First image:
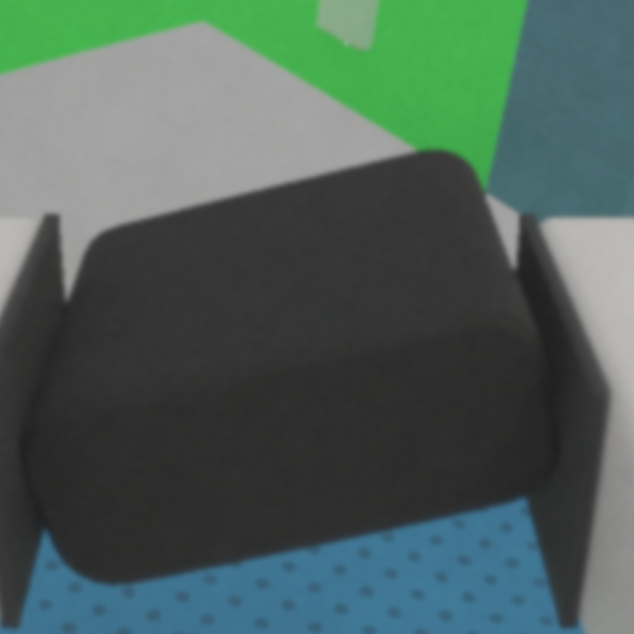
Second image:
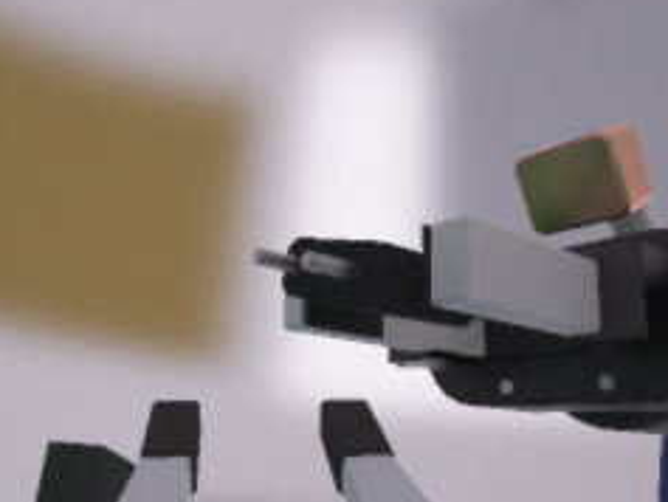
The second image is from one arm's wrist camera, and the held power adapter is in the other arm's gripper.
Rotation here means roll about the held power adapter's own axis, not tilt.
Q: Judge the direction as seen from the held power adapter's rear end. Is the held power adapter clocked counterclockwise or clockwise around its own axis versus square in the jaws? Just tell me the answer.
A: counterclockwise

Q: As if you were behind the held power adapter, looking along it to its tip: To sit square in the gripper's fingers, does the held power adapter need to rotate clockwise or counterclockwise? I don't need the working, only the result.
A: clockwise

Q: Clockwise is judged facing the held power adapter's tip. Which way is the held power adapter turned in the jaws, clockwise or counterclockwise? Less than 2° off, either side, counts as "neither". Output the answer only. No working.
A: clockwise

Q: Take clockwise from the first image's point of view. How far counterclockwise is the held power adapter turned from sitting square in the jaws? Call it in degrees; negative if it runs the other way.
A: +15
